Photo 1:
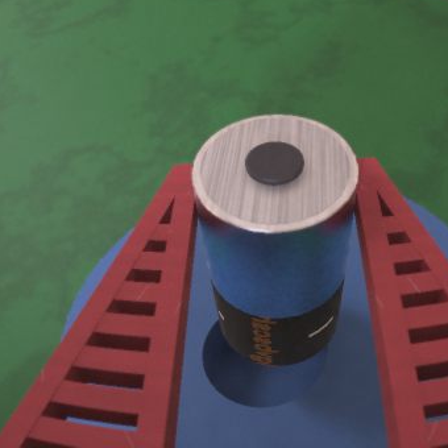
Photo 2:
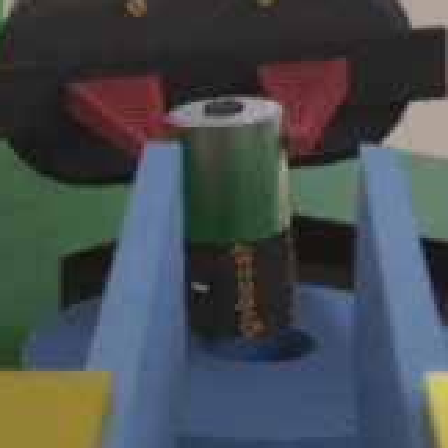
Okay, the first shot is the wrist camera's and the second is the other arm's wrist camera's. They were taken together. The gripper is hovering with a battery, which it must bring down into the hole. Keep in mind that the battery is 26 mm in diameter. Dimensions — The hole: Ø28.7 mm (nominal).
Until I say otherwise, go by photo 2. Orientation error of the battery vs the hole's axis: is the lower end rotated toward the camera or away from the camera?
Away
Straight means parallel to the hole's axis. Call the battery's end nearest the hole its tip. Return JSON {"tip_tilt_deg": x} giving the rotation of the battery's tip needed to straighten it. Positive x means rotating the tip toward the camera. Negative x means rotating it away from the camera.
{"tip_tilt_deg": 4}
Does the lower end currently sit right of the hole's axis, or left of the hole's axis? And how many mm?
Left, 4 mm
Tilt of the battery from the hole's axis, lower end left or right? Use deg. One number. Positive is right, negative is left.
6
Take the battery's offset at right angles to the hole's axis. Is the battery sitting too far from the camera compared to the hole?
No
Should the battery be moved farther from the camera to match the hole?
Yes
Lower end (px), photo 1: (278, 315)
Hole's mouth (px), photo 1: (263, 351)
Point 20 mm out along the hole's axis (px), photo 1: (249, 318)
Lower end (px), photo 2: (241, 318)
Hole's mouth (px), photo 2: (256, 341)
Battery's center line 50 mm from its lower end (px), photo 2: (224, 110)
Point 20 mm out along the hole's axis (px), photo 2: (259, 262)
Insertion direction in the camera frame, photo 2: [-0.04, 0.96, 0.29]
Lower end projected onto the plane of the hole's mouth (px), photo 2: (240, 350)
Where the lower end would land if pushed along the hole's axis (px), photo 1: (282, 328)
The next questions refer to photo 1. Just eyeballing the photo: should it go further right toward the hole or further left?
It should go further left.
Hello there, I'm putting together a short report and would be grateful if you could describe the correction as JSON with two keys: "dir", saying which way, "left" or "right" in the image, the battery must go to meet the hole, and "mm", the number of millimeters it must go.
{"dir": "left", "mm": 6}
